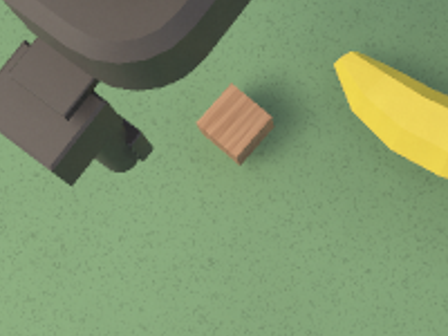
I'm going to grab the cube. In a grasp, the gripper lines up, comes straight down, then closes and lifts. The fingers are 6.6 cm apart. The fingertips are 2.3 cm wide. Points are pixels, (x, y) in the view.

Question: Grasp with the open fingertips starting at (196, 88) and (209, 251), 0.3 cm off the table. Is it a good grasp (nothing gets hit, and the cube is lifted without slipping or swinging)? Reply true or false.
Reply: false
